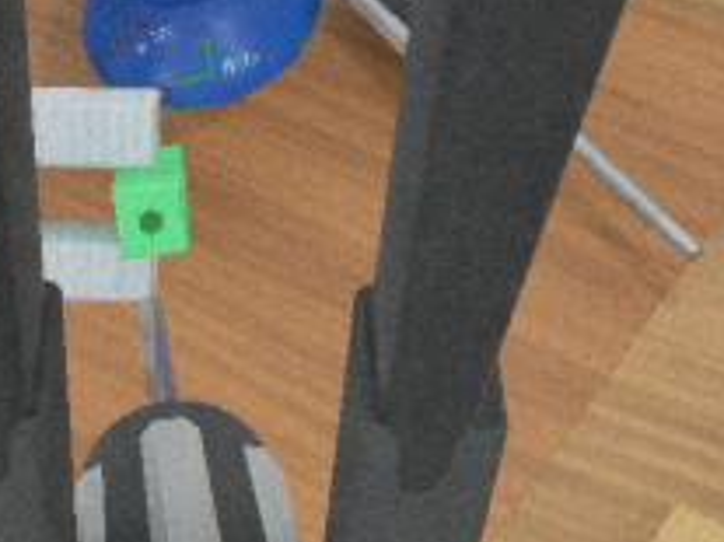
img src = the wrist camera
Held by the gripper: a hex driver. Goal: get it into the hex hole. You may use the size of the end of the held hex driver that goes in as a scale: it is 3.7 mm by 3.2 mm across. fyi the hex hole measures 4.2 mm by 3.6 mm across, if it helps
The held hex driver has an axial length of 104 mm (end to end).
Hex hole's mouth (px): (150, 222)
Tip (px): (149, 306)
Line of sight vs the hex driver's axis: 19°
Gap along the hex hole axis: 27.8 mm
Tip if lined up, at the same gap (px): (145, 281)
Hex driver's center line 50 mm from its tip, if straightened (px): (138, 462)
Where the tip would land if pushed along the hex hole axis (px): (153, 246)
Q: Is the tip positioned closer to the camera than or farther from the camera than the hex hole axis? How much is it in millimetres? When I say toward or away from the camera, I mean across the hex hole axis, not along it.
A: Farther, 3.5 mm
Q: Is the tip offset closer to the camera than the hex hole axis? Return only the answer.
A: No
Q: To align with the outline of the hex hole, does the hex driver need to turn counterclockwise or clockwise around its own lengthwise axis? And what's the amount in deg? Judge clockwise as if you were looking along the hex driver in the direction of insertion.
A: Unclear from this view: somewhere between 3° counterclockwise and 36° counterclockwise. I'd look again from closer, or from another side.
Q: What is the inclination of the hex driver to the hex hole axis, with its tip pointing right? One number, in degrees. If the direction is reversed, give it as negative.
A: -4
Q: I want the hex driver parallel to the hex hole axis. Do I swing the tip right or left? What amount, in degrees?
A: Right, 4°
